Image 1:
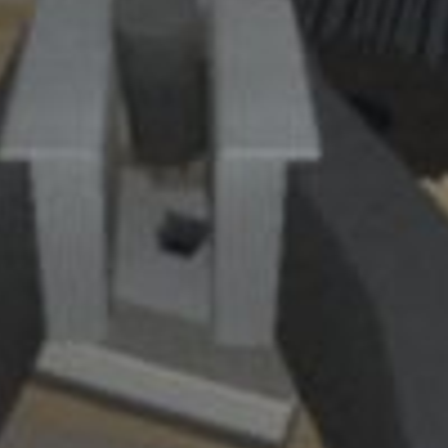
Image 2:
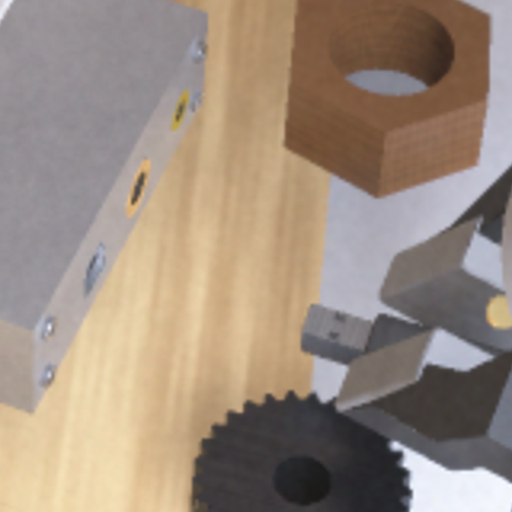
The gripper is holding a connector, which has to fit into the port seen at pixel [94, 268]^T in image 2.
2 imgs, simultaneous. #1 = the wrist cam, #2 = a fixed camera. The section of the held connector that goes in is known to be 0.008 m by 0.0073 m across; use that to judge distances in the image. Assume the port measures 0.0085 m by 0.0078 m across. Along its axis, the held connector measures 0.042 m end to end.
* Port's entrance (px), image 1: (180, 235)
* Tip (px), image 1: (173, 168)
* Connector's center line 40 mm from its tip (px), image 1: (156, 7)
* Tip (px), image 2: (306, 324)
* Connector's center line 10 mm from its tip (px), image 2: (360, 341)
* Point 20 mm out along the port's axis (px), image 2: (194, 304)
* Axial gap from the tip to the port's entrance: 42 mm
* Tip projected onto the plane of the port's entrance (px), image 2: (91, 249)
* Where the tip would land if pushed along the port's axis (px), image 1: (176, 277)

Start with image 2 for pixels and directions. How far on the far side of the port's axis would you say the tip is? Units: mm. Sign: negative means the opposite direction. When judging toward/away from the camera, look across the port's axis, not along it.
-8

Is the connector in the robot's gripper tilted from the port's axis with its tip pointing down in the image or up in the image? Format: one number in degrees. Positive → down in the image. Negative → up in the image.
2

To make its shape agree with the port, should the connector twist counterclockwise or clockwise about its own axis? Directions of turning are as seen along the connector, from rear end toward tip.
Clockwise
